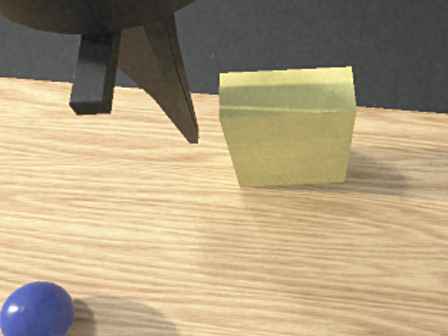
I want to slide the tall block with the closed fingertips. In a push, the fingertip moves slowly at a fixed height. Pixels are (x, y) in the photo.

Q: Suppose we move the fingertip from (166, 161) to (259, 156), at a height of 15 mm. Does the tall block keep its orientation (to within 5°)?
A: Yes.
